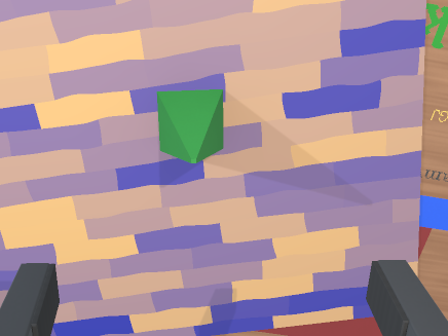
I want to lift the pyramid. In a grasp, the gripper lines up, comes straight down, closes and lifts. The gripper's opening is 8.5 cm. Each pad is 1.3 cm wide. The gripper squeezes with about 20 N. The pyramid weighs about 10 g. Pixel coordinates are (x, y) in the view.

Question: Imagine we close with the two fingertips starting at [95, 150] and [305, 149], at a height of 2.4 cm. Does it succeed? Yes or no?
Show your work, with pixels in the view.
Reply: Way in: clear.
The fingers overlap it by 1.4 cm from their tips.
Width at the pads: 1.1 cm
Once gripped, the pads press on it about 20° from head-on.
Weight: about 10 g
Center of mass: [191, 130], 0.1 cm horizontally from the middle of where it's gripped
The pads can hold that.
Answer: Yes
